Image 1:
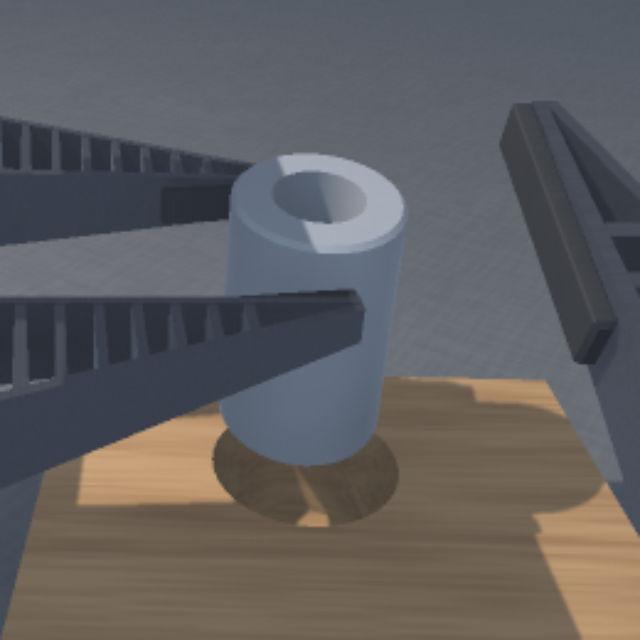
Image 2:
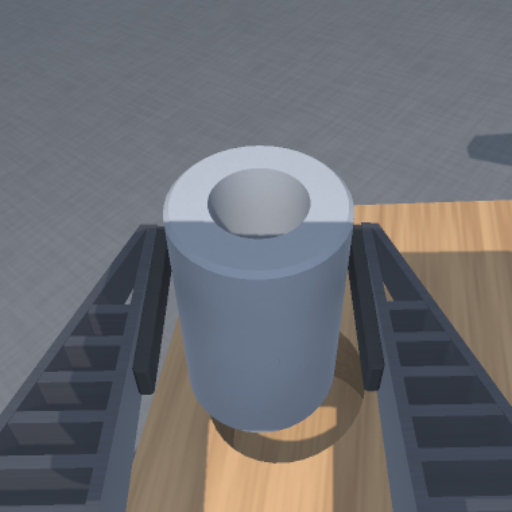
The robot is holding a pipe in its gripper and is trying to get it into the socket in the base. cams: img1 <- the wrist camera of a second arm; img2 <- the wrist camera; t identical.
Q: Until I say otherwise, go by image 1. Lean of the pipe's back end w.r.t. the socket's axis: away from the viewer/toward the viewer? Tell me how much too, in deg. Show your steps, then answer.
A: If it were straight, the pipe would be seen about 57° from end-on
It's seen about 46° from end-on
Its back end leans 57 - 46 = 11° toward the viewer, so its lower end points away from the viewer
=> 11 degrees toward
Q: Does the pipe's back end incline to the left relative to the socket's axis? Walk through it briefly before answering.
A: Lower end at (297, 402)
30 mm back along its center line: (310, 277)
If it were straight, that would be at (304, 260)
The difference has a component of 7.5 px to the right
At about 5.44 px/mm, that's 7.5 / 5.44 = 1.4 mm
Its back end leans asin(1.4 / 30) = 3° that way, so its lower end points to the left
=> No
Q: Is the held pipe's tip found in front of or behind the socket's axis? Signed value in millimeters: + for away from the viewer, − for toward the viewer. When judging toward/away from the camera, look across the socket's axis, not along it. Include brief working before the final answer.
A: Image 1: lower end at (297, 402), socket at (304, 461)
Image 2: lower end at (261, 362), socket at (285, 383)
Let g be the gap along the axis, d the offset away from image 1's camera, and s the offset to the right in image 1
s ≈ -1.9 mm
In image 1 it looks 10.5 mm out along the axis: 0.81 g + 0.58 d = 10.5
In image 2 it looks -3.3 mm across the axis (right is positive): -0.85 d + 0.52 s = -3.3
Solving: g = 11.0 mm, d = 2.7 mm
=> +2.7
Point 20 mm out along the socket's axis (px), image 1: (309, 369)
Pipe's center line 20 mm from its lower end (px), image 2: (260, 305)
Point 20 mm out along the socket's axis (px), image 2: (267, 332)
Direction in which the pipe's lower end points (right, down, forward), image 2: [-0.01, 0.74, 0.67]
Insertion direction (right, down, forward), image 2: [0.18, 0.73, 0.66]
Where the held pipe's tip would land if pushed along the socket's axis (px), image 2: (271, 389)
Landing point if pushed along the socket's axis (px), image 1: (295, 451)
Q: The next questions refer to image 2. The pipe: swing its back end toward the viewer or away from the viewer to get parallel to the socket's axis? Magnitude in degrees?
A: 4 degrees away
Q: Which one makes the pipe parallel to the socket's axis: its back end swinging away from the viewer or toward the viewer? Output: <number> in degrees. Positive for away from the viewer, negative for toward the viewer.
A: +4
